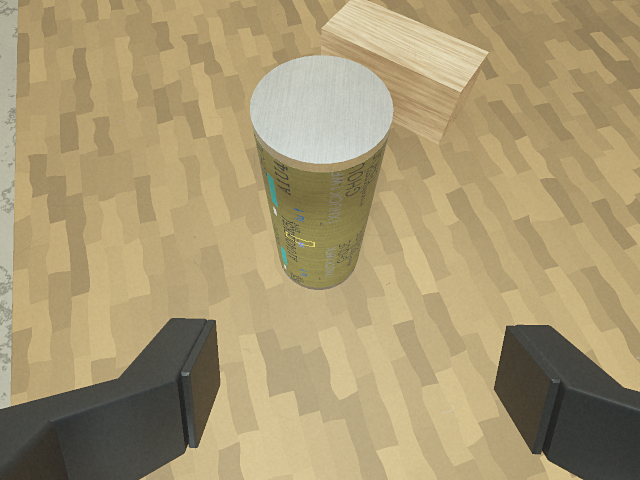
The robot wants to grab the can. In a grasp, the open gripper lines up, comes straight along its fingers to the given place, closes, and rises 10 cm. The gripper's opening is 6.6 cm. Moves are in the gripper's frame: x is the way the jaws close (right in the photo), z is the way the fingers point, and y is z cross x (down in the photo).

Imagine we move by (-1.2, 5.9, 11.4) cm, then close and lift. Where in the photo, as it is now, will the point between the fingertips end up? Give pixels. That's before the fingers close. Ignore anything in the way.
(312, 320)

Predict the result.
The fingers miss it, and close on air.

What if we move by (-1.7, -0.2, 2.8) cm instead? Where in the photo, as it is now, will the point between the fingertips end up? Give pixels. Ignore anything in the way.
(295, 292)

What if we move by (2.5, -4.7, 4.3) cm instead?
(438, 137)
